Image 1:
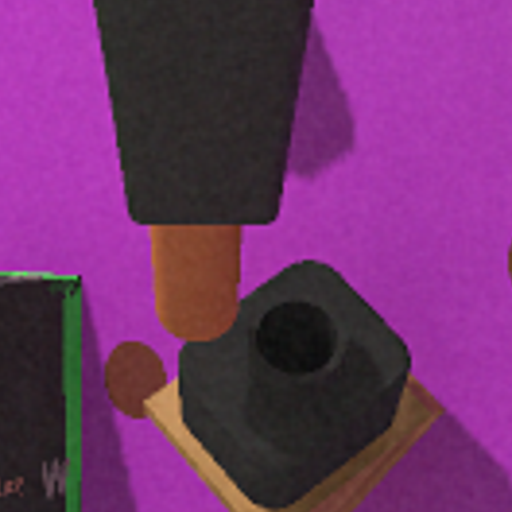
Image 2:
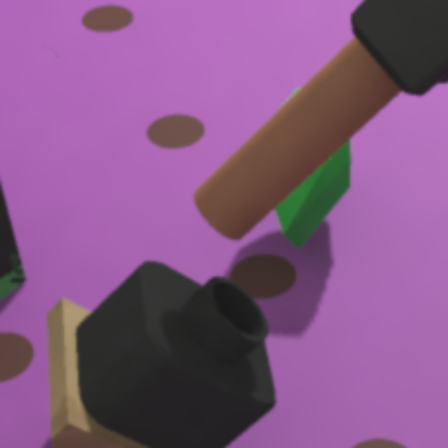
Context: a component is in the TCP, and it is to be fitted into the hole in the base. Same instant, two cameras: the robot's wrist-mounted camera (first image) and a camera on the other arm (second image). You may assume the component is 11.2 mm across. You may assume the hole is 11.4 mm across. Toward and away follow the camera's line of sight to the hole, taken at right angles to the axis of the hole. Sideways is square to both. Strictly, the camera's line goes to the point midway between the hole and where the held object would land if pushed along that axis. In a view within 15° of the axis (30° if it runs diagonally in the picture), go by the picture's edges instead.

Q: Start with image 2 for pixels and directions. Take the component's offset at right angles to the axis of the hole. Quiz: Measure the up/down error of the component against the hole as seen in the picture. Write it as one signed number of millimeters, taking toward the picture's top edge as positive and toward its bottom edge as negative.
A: +13.9 mm

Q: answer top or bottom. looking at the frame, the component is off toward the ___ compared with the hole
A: top
